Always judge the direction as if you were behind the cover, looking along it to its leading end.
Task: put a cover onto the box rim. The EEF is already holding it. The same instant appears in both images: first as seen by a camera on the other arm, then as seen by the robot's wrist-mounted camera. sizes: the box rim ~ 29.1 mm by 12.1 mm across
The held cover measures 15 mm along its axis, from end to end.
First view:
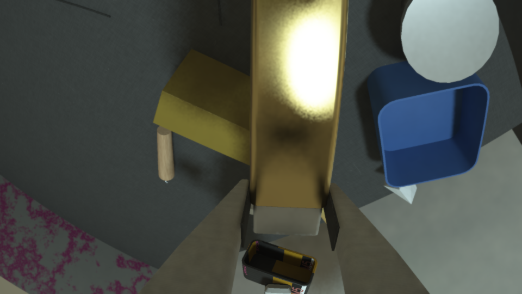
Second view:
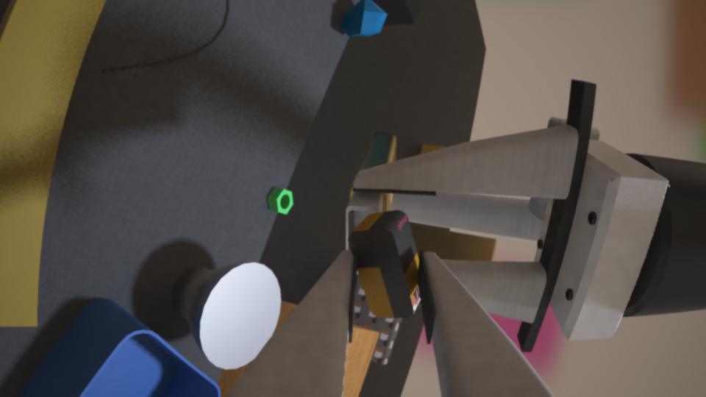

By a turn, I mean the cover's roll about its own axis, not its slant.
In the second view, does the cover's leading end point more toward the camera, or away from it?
Away

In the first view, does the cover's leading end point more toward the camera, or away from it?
Toward

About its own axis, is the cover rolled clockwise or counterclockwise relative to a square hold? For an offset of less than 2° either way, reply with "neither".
Counterclockwise
